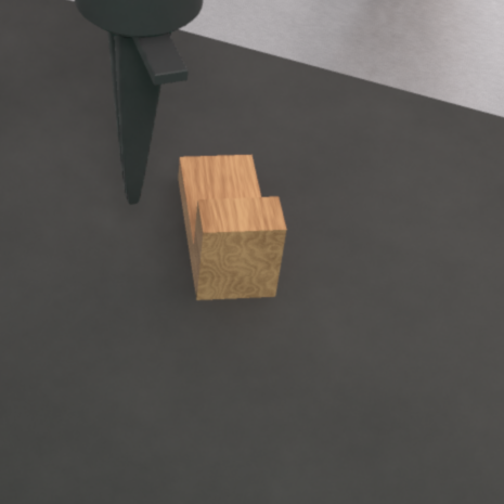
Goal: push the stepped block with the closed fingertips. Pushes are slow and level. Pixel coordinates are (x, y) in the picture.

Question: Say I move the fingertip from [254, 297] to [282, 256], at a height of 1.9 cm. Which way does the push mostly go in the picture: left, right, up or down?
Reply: up

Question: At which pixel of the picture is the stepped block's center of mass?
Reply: [229, 228]

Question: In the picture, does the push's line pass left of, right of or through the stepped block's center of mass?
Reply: Right of it

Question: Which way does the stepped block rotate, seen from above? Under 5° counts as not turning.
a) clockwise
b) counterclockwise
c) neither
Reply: b
